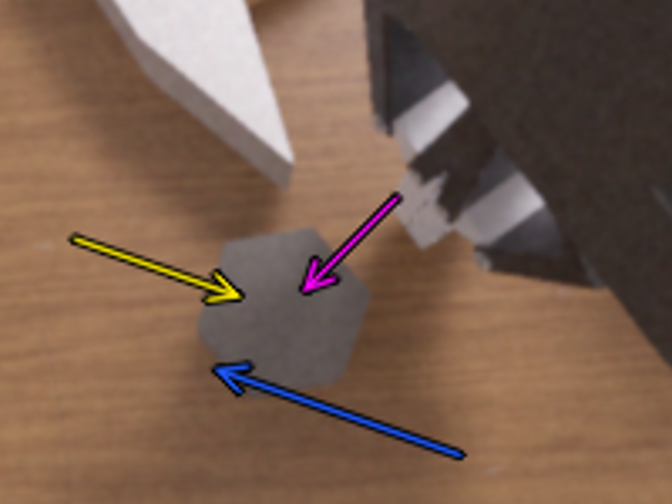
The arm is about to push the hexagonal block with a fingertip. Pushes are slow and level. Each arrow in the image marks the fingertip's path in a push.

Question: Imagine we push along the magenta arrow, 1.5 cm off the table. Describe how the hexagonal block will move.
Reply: It slides along with almost no turn.
